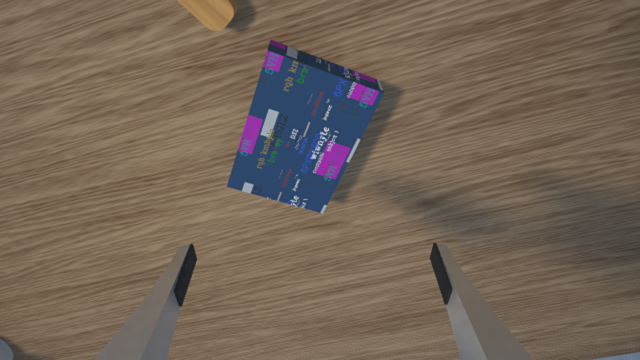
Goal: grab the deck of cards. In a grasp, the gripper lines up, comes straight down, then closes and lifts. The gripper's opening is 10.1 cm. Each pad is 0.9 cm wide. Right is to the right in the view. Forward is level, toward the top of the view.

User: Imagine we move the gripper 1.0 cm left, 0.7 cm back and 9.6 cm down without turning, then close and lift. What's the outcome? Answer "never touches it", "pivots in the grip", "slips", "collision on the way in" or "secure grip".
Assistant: secure grip
